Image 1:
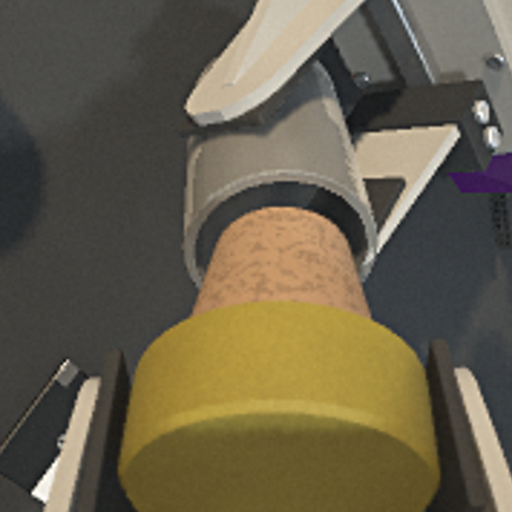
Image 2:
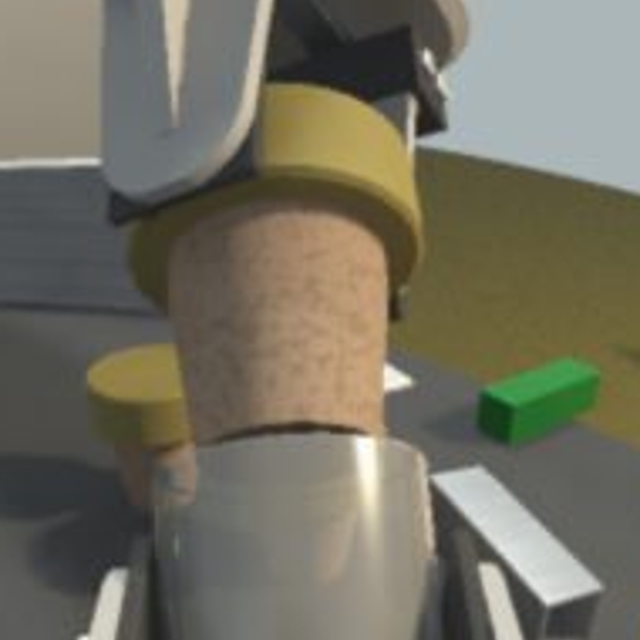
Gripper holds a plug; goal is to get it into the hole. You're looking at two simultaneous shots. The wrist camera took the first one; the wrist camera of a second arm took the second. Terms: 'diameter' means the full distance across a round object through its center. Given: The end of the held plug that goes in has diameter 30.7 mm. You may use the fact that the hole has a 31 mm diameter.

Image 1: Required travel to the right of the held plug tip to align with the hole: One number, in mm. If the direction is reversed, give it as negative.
0.0

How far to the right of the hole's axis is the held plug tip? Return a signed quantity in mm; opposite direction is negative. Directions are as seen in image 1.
0.0

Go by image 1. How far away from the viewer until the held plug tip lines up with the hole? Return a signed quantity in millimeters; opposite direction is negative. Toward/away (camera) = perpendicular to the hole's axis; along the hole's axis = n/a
0.0

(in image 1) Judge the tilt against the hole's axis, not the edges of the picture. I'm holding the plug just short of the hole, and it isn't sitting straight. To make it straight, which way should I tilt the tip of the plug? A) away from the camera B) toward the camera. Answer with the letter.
A

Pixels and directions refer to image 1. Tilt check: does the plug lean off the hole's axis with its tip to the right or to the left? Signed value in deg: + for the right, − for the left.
+5

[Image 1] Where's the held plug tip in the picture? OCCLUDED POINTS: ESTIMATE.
(282, 260)

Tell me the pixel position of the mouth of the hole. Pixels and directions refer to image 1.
(281, 253)

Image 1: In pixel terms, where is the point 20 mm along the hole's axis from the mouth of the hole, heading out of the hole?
(291, 335)

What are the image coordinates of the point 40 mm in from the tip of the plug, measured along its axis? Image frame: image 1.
(279, 458)

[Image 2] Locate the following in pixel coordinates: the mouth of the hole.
(289, 472)

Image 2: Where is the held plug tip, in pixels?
(288, 457)

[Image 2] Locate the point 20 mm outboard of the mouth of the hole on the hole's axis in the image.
(278, 329)

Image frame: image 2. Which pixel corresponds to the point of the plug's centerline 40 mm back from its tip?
(272, 209)

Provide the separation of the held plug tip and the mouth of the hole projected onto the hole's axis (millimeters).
1.9 mm

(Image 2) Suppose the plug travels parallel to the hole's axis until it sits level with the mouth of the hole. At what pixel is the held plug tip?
(289, 471)

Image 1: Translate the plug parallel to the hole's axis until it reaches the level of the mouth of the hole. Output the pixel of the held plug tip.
(281, 253)
